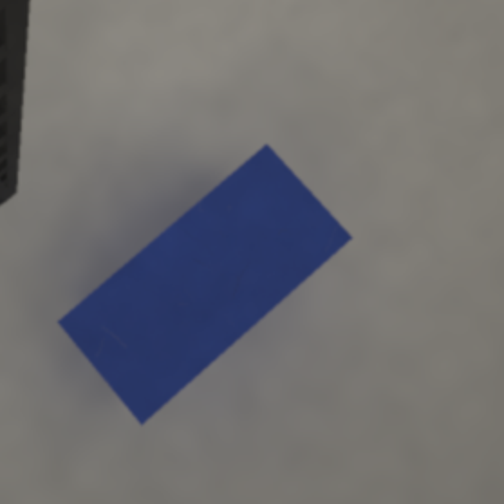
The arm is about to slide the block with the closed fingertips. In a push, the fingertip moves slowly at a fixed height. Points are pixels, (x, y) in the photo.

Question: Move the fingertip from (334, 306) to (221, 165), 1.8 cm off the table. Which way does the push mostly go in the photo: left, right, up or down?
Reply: up

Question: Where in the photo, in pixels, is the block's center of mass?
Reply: (195, 281)

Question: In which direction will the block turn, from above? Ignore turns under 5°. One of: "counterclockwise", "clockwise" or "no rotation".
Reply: counterclockwise
